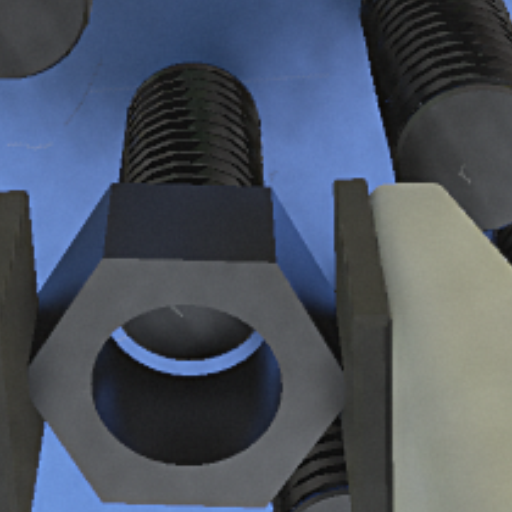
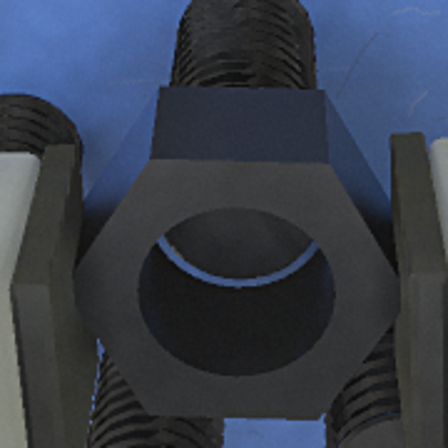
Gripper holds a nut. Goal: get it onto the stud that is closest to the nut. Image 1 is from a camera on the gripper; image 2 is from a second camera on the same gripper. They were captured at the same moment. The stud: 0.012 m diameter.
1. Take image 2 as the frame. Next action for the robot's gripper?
It's lined up and straight, so push it straight on.
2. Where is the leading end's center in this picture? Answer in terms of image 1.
(188, 301)
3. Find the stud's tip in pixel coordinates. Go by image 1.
(188, 296)
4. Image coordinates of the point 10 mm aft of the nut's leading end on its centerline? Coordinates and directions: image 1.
(186, 385)
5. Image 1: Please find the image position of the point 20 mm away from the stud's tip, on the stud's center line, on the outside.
(185, 479)
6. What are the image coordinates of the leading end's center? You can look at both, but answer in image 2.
(238, 209)
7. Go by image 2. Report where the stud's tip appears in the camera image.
(238, 211)
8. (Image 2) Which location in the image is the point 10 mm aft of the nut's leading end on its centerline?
(236, 292)
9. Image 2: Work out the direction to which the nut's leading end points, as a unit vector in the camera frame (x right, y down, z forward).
[0.03, -0.35, 0.94]
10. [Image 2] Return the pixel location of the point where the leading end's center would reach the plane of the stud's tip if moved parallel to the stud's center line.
(239, 208)
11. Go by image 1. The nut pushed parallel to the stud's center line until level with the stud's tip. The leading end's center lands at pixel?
(188, 299)
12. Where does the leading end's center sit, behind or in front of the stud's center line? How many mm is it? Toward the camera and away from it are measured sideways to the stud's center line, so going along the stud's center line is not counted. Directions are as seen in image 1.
0.3 mm behind
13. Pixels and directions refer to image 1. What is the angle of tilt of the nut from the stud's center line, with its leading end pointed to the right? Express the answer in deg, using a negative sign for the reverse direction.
0
